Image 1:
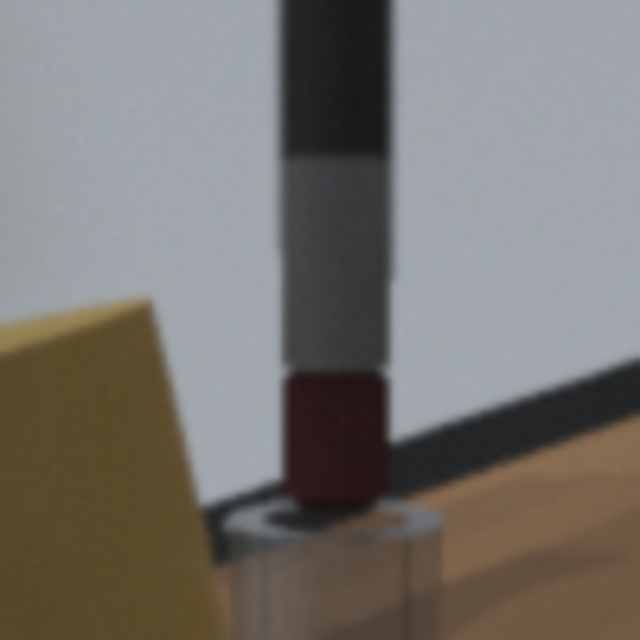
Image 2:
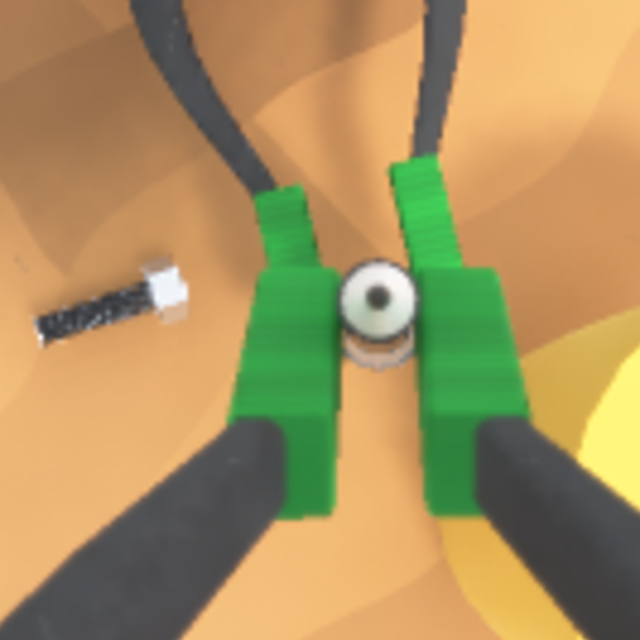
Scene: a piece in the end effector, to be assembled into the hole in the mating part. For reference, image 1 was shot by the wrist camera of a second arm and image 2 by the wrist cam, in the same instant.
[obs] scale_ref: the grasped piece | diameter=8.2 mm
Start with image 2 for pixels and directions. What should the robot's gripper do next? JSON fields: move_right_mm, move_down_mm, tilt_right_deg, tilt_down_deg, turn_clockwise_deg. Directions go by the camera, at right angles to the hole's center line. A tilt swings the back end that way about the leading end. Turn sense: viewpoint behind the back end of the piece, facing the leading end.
{"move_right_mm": 0.0, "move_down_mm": 0.0, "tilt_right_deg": 0, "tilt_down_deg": 0, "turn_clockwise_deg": 0}
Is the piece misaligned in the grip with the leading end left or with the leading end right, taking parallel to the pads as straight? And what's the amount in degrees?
0.0°
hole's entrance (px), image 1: (336, 518)
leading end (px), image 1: (336, 504)
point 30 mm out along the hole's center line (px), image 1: (336, 97)
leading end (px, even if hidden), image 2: (378, 320)
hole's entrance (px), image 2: (378, 320)
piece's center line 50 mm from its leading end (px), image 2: (378, 312)
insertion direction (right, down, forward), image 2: [-0.01, 0.04, 1.00]
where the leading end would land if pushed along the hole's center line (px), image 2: (378, 320)
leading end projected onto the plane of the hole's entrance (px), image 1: (336, 518)
